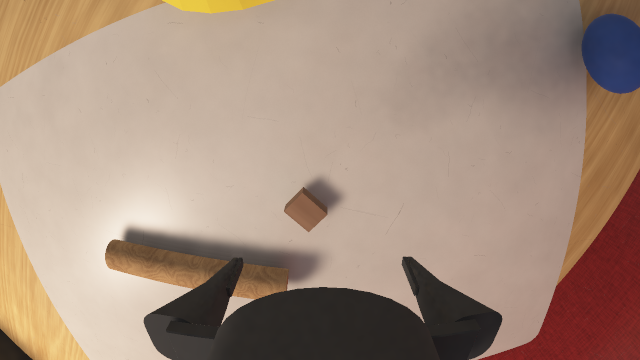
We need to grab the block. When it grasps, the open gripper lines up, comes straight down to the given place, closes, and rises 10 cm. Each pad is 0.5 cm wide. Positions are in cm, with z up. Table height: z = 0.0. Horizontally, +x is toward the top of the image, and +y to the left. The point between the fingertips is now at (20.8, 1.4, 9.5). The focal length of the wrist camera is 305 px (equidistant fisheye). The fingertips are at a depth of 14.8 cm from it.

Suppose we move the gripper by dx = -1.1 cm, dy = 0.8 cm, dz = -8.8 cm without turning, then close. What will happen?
It's held firmly, and lifts cleanly.

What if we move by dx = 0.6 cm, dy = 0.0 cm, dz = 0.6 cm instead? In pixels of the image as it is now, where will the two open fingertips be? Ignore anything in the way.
(239, 258) and (406, 257)

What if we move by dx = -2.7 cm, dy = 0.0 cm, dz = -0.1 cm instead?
(250, 300) and (394, 299)

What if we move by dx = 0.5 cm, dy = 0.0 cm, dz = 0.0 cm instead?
(241, 253) and (402, 252)

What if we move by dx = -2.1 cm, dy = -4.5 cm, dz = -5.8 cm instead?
(328, 241) and (438, 237)

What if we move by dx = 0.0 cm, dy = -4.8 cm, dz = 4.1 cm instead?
(343, 320) and (520, 300)

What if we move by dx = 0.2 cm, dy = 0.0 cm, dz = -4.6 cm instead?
(259, 218) and (385, 217)

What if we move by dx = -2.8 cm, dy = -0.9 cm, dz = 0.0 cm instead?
(265, 302) and (411, 299)

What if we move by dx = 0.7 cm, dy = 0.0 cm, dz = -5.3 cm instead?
(260, 208) and (384, 207)
